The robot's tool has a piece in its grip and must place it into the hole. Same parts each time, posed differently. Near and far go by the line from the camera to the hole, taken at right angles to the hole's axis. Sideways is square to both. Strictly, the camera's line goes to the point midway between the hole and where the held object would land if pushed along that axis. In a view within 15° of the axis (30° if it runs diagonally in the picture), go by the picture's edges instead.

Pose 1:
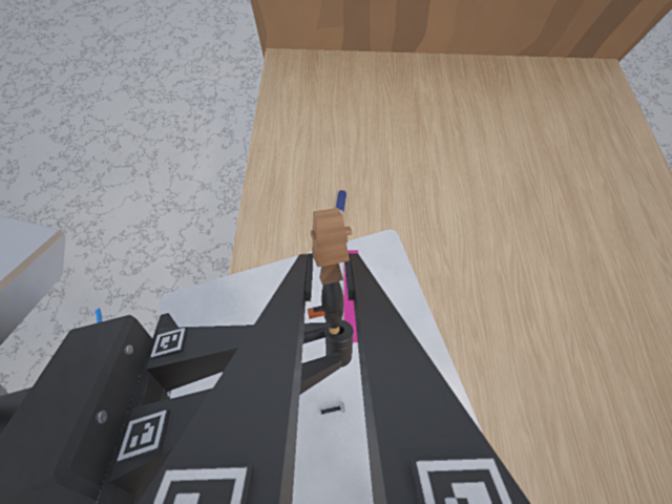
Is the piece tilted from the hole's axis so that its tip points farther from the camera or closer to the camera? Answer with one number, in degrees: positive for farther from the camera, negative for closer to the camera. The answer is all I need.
0
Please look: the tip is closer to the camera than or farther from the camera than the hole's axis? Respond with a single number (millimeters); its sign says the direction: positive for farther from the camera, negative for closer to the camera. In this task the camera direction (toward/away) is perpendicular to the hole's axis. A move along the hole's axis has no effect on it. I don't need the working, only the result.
0
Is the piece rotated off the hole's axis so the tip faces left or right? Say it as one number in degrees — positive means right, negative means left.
2

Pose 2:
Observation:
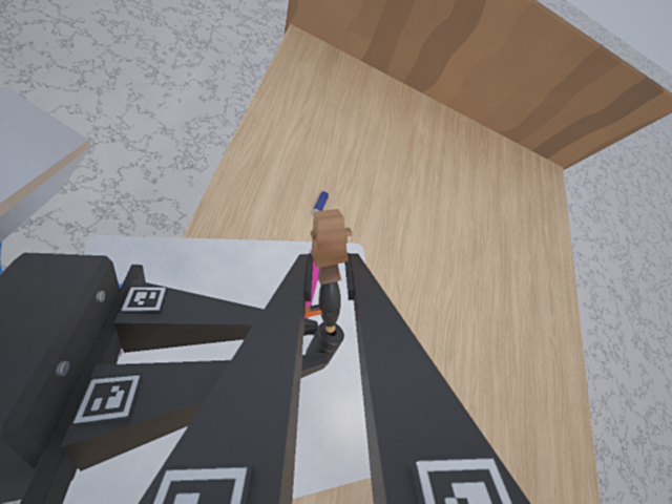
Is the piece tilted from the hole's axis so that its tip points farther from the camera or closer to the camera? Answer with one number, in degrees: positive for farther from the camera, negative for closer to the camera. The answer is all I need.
10
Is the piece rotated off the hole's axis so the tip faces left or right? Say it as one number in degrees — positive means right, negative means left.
19

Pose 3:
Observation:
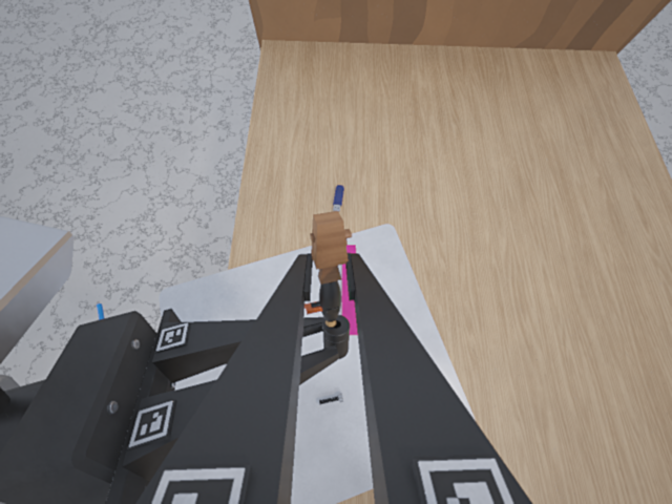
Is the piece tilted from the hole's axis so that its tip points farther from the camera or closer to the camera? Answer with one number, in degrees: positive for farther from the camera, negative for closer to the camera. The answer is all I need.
5
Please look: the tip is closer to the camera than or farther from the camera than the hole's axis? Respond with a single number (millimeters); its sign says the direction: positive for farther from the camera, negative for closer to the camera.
-1
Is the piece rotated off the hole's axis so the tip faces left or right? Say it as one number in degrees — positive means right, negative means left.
0
